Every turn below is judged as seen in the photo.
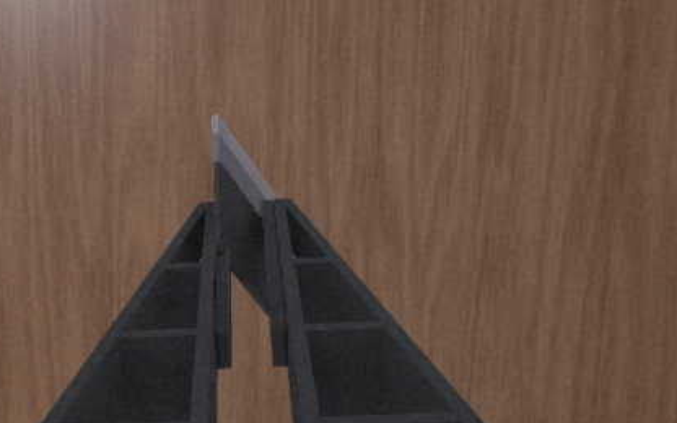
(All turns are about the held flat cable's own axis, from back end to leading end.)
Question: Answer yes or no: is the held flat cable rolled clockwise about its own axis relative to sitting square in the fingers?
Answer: No
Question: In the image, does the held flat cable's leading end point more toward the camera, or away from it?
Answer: Away
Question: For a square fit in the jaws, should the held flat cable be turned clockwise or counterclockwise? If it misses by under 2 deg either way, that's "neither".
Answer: Clockwise
